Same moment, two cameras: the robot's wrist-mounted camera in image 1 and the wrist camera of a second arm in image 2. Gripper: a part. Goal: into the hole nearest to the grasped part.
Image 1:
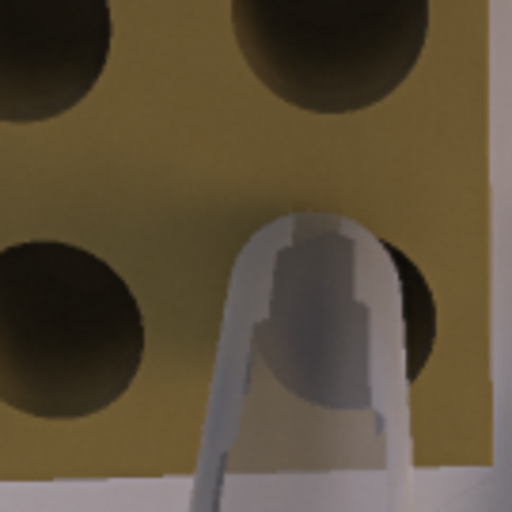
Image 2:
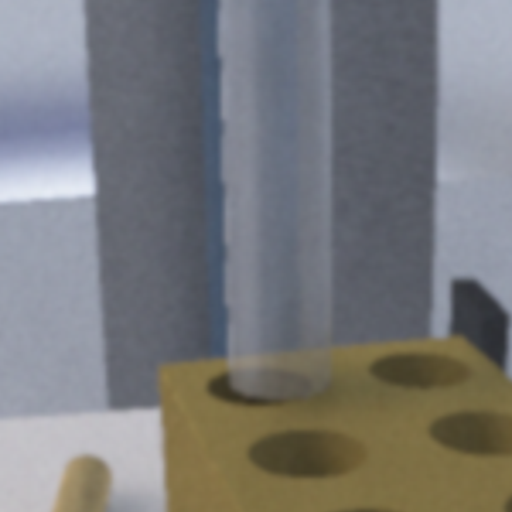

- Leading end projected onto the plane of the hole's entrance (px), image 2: (280, 390)

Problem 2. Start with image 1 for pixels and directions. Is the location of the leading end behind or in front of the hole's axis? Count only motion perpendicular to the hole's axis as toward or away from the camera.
In front

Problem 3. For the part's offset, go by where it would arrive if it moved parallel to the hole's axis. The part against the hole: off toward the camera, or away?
toward the camera
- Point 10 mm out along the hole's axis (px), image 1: (345, 345)
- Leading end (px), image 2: (280, 384)
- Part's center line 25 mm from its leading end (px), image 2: (279, 284)
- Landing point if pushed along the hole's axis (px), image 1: (315, 293)
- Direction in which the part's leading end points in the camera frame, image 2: [0.02, 0.87, 0.49]
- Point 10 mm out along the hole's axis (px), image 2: (258, 347)
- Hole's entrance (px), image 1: (345, 322)
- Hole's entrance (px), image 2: (259, 386)
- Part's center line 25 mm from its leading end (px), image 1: (312, 355)
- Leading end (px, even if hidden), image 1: (315, 296)
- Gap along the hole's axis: 2 mm

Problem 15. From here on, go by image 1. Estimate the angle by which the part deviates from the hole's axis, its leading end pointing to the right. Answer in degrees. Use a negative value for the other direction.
0

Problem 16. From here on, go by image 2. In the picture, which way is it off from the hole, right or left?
right

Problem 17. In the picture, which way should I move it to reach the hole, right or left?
left
